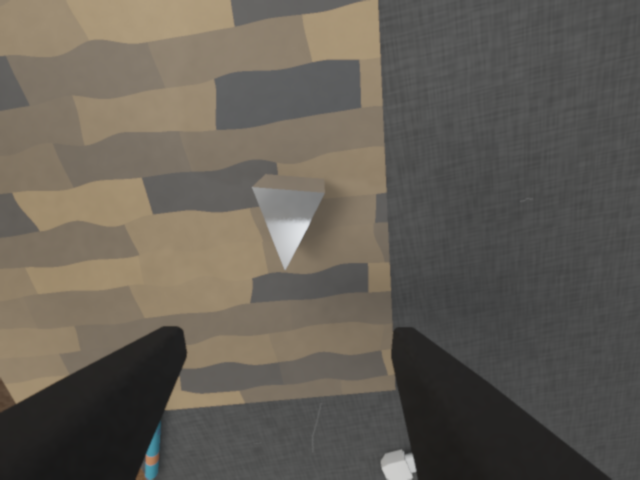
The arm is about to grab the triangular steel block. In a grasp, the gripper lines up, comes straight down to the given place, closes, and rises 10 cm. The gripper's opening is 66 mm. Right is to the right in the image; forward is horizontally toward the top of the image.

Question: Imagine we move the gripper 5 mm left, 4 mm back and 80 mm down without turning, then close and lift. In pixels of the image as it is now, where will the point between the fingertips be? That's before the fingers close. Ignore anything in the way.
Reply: (293, 255)

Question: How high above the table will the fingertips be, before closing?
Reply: 25 mm

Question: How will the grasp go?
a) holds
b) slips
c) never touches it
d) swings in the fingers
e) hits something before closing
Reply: a
